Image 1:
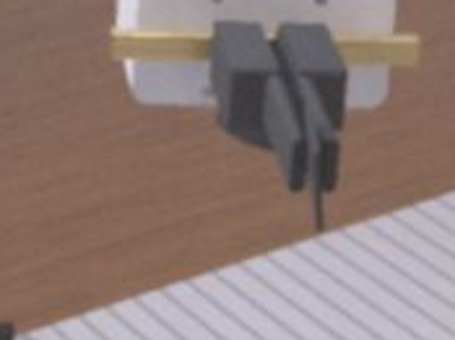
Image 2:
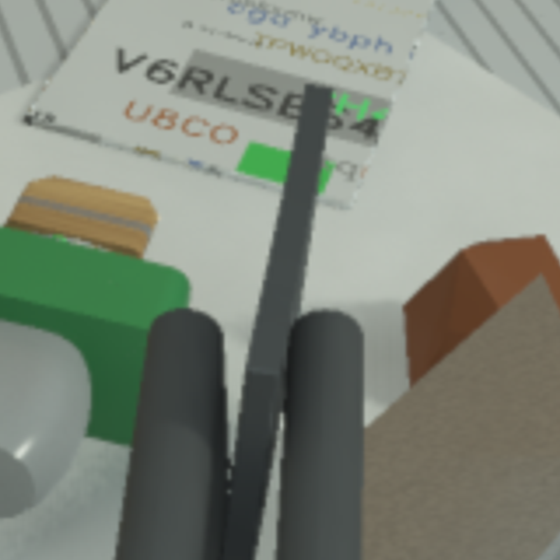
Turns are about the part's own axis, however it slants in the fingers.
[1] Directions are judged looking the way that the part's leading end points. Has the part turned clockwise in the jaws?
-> Yes
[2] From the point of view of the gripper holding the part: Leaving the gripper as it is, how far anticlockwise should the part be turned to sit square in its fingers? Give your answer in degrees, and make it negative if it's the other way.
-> 7
